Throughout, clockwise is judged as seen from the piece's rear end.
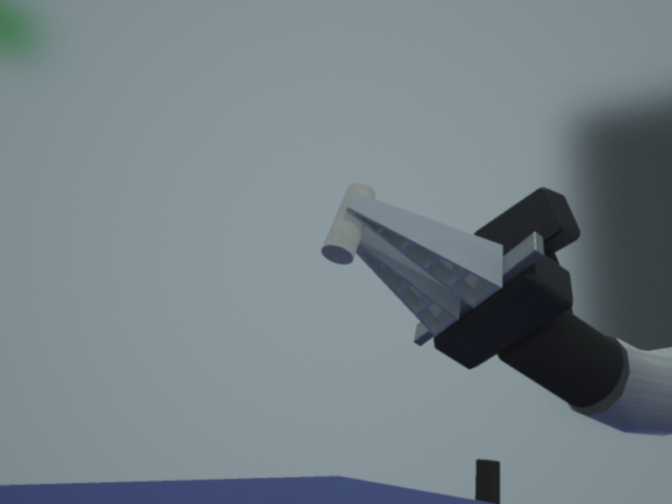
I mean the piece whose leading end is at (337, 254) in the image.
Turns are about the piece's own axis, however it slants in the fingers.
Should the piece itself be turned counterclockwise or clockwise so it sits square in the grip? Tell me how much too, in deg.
counterclockwise, 18.1°
